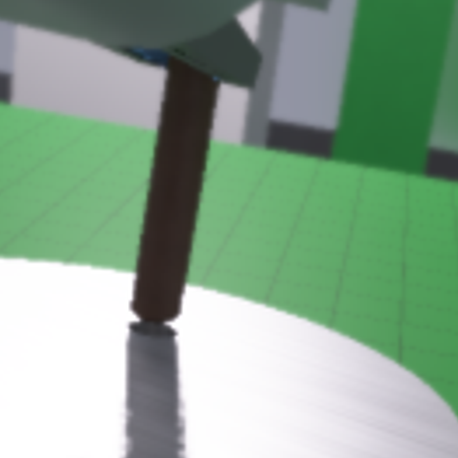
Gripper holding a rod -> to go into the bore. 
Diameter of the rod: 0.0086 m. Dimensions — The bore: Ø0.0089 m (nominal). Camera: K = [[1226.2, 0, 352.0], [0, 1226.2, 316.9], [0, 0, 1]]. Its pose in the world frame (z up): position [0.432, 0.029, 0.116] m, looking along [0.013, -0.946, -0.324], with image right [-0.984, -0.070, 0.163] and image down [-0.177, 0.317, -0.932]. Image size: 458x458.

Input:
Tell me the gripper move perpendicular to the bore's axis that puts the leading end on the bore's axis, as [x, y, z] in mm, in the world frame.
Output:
[0.0, -0.1, 0.0]
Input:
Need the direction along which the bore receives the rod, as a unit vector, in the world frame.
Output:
[0.03, 0.07, -1.00]
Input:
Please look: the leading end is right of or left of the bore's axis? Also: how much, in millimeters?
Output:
0.0 mm
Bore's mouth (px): (152, 328)
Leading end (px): (154, 316)
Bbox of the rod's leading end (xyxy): [133, 310, 174, 323]
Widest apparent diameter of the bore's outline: 54 px
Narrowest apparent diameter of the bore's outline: 15 px
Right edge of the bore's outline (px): (179, 333)
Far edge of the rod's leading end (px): (155, 310)
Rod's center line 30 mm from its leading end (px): (183, 139)
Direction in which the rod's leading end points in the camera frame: [-0.20, 0.95, 0.26]
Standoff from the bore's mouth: 2.2 mm
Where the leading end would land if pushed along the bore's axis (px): (152, 328)
